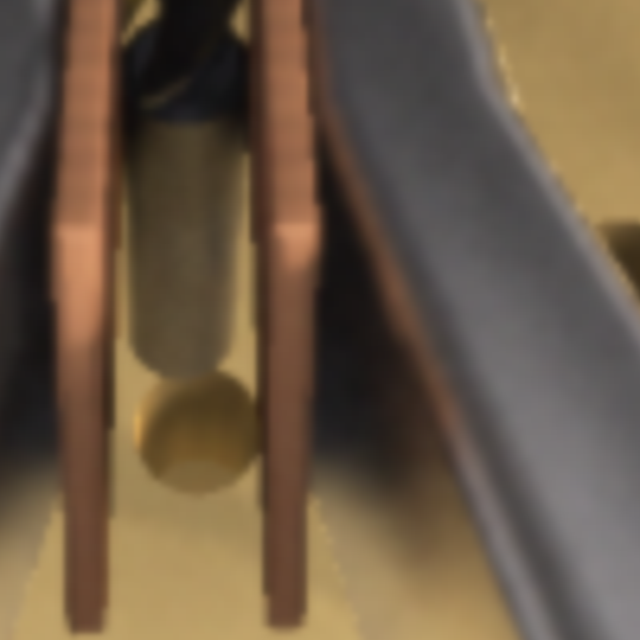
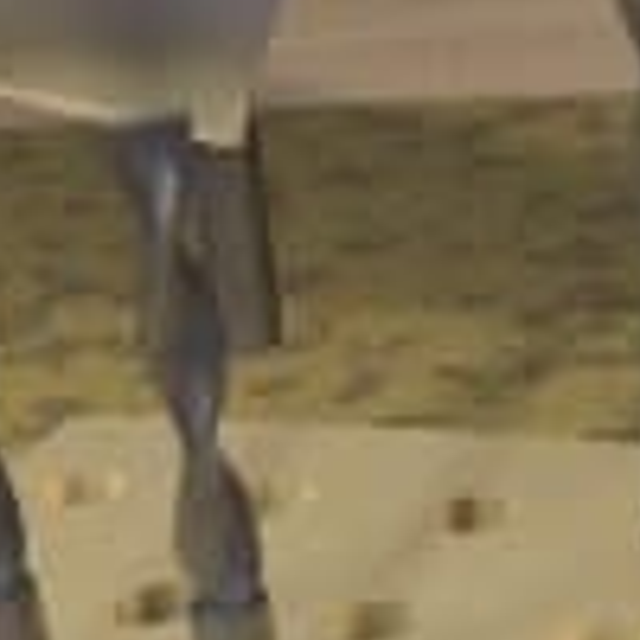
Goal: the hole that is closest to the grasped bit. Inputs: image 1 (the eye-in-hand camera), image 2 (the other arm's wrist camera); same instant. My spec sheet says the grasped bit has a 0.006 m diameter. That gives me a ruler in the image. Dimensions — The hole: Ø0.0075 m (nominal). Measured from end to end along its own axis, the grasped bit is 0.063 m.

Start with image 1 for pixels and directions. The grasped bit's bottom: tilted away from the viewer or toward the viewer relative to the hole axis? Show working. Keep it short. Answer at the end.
Bottom at [181, 330]
30 mm back along its center line: [185, 42]
If it were straight, that would be at [180, 63]
The difference has a component of 21.3 px away from the viewer
At about 20.14 px/mm, that's 21.3 / 20.14 = 1.1 mm
Its top leans asin(1.1 / 30) = 2° that way, so its bottom points toward the viewer
Answer: Toward
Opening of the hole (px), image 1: [198, 429]
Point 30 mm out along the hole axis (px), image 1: [200, 204]
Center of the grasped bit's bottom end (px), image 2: [248, 349]
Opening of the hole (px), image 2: [269, 499]
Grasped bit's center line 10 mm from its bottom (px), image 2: [235, 240]
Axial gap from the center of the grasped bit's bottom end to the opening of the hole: 13.8 mm
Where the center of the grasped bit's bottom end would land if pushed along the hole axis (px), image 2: [272, 494]
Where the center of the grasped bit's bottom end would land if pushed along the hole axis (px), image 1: [181, 424]
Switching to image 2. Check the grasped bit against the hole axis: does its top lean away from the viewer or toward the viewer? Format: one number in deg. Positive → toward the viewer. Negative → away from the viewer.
1
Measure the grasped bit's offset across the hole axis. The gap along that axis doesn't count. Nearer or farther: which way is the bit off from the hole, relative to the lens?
Farther
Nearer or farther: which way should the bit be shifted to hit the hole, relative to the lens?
Nearer
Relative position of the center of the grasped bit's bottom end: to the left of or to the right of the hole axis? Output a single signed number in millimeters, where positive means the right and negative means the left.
0.4
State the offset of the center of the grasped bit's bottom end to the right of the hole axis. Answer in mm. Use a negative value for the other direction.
0.4
